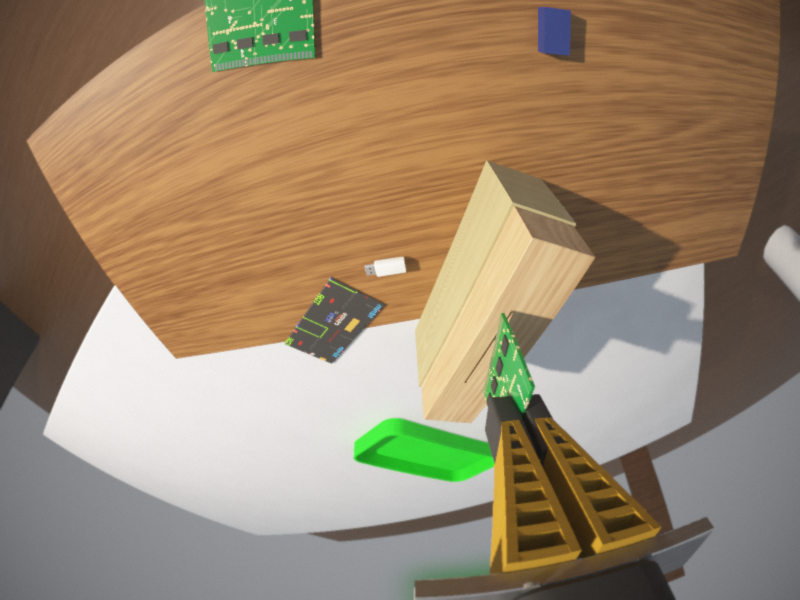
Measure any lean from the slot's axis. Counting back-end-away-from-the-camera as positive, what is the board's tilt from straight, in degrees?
-2 degrees

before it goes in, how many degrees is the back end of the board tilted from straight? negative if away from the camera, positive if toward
+2°

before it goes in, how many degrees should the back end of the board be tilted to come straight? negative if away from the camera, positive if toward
-2°

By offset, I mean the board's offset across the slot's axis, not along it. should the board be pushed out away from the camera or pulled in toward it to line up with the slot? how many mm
pushed out away from the camera, 2 mm

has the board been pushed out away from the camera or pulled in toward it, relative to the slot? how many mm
pulled in toward the camera, 2 mm

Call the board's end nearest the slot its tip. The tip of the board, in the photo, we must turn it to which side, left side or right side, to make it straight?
right

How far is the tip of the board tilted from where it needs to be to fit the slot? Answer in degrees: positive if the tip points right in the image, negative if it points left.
-4°

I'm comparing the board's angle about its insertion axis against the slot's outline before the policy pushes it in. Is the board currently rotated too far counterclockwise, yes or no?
Yes.

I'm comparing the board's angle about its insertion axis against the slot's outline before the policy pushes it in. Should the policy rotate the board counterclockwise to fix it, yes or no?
No.

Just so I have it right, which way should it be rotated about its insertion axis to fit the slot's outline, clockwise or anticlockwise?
Clockwise

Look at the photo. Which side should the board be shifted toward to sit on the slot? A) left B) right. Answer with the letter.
A

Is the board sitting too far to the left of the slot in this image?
No
